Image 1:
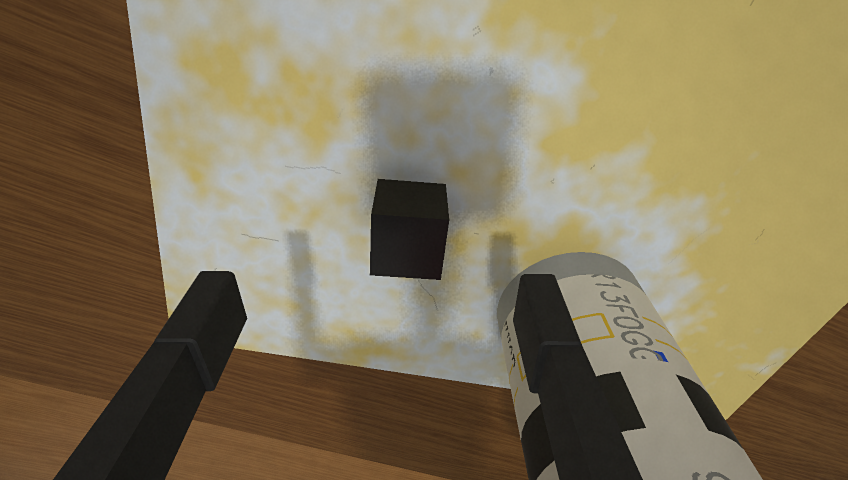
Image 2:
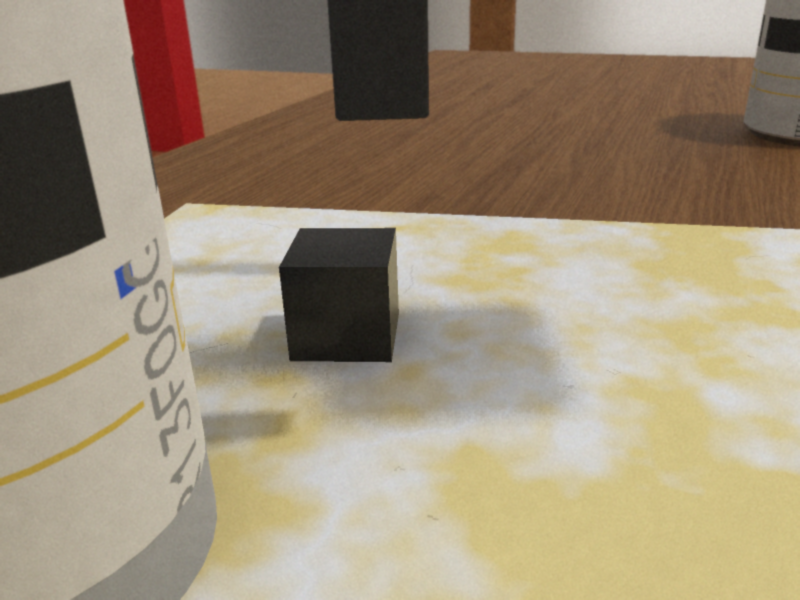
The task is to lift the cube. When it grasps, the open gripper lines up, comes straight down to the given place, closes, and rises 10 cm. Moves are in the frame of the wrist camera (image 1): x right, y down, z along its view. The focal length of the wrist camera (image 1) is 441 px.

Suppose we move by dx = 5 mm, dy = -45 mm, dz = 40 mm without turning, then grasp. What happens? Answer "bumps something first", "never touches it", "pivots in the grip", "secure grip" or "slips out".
never touches it

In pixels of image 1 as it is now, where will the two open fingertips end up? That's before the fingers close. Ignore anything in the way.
(304, 150) and (506, 153)

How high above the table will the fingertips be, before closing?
6 mm

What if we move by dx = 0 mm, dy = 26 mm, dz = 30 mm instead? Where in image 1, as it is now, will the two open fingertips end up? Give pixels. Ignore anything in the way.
(280, 363) and (496, 365)

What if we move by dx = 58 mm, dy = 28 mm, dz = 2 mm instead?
(468, 402) and (736, 404)
